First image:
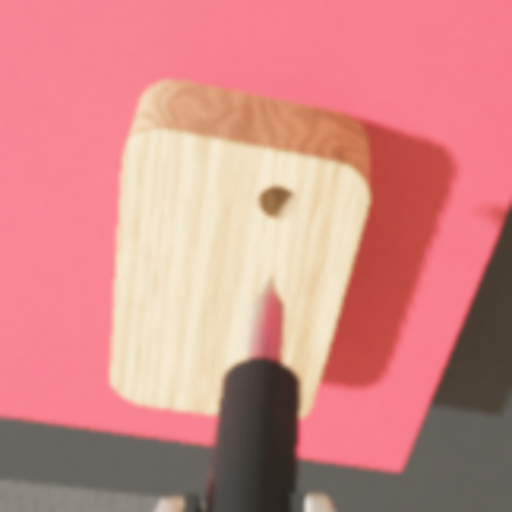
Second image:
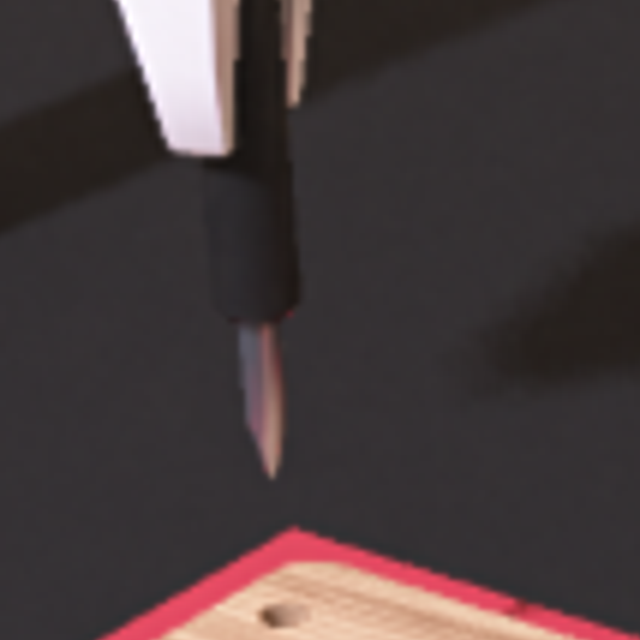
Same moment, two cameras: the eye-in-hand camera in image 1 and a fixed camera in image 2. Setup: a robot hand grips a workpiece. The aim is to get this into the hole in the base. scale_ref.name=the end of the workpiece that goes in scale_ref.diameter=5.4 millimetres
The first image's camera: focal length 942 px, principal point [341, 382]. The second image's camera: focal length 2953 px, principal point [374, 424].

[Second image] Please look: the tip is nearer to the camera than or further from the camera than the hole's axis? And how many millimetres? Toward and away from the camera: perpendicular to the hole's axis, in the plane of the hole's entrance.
0 mm
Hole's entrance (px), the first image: [277, 202]
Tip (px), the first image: [271, 277]
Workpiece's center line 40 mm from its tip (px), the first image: [253, 474]
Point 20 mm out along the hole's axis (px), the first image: [271, 275]
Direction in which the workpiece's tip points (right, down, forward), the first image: [0.00, -0.71, 0.70]
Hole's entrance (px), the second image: [284, 615]
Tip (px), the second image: [272, 474]
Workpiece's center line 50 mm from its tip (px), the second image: [240, 103]
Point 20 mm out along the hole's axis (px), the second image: [272, 478]
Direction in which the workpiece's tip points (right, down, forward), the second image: [0.06, 0.91, 0.41]
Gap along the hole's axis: 20 mm
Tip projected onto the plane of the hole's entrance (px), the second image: [284, 615]
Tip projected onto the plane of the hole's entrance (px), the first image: [277, 202]
